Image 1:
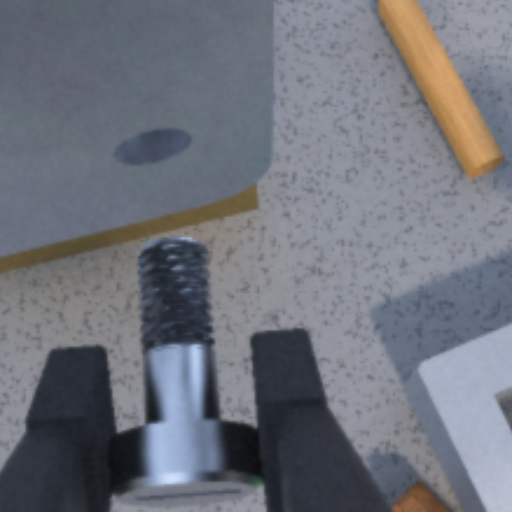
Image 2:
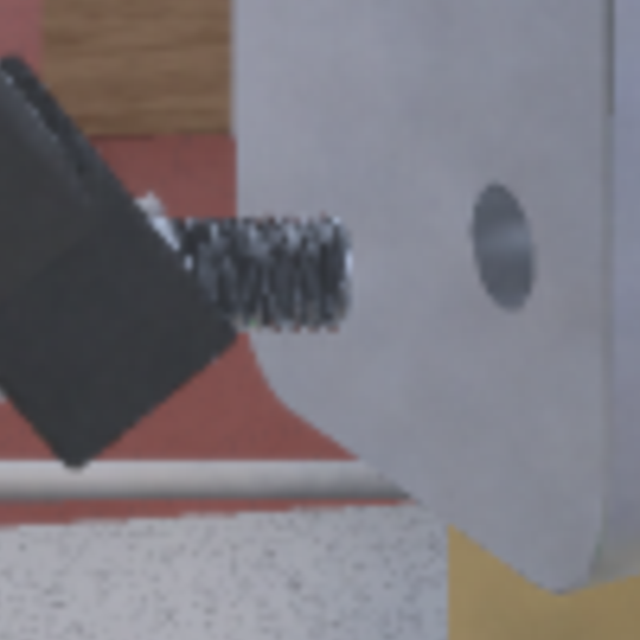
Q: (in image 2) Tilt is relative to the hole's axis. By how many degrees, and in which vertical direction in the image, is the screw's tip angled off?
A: 9° down

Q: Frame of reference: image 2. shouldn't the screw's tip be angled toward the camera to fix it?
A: no
